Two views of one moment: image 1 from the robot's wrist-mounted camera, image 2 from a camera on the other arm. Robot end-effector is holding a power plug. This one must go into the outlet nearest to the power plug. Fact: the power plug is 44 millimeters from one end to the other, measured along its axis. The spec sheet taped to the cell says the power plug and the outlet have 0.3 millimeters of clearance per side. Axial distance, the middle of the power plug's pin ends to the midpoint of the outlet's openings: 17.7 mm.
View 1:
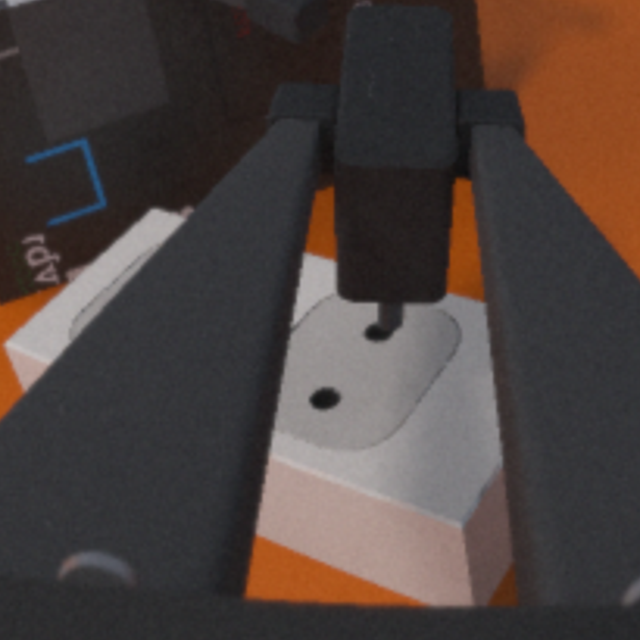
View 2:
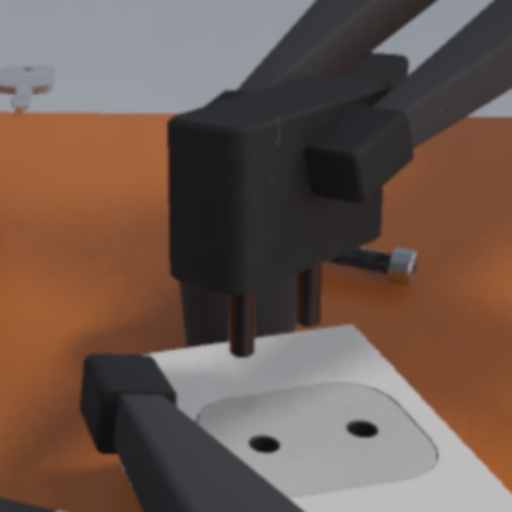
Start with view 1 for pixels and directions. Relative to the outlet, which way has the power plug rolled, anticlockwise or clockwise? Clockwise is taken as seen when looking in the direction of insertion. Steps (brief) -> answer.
Across its leading end, its midline runs from (379, 283) to (403, 284)
Matched to the outlet, that would run from (381, 279) to (401, 288)
So it's rolled about 29° anticlockwise
=> Anticlockwise
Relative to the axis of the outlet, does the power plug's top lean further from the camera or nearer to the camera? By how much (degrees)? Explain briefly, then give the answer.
Leading end at (391, 283)
30 mm back along its center line: (395, 150)
If it were straight, that would be at (367, 141)
The difference has a component of 11.2 px nearer to the camera
At about 3.47 px/mm, that's 11.2 / 3.47 = 3.2 mm
Its top leans asin(3.2 / 30) = 6° that way, so its leading end points further from the camera
=> Nearer, 6°
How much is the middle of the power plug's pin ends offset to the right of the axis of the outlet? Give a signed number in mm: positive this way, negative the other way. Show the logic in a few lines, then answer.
Leading end at (391, 283), outlet at (352, 364)
Gap along the axis ≈ 17.7 mm
Pushed straight in, it lands at (403, 356)
Its miss has a component of 51.4 px to the right
Scale that way ≈ 5.48 px/mm
Offset = 51.4 / 5.48 = 9.4 mm
=> 9.4
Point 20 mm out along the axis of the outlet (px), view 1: (336, 282)
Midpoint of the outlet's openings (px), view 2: (313, 436)
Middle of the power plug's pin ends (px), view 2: (275, 339)
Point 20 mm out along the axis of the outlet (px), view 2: (324, 345)
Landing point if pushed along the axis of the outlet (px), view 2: (268, 417)
